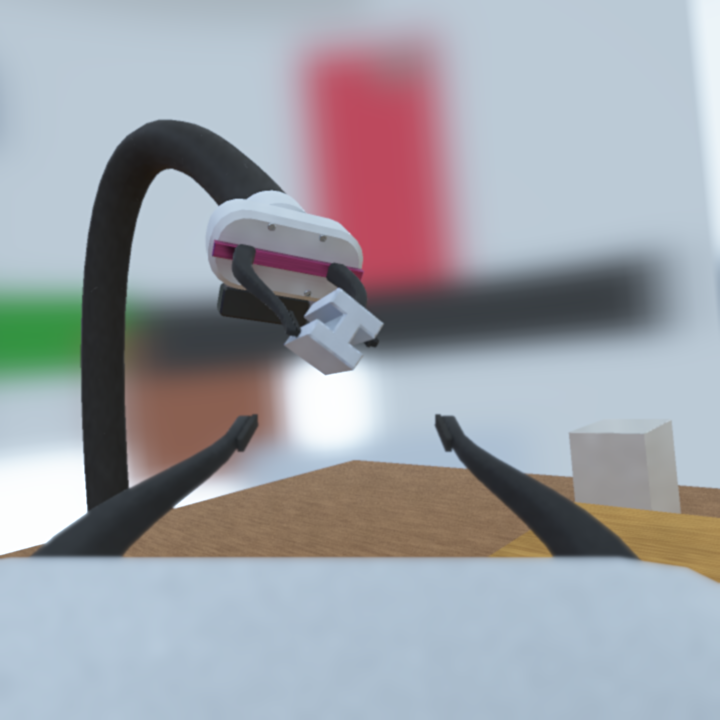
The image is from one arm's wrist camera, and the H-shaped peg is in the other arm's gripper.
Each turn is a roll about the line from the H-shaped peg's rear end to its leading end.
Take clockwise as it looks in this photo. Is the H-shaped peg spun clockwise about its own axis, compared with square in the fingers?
Yes
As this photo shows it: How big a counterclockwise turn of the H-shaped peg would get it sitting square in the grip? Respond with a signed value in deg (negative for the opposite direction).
30
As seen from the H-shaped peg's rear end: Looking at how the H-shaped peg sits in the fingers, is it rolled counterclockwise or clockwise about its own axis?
Counterclockwise
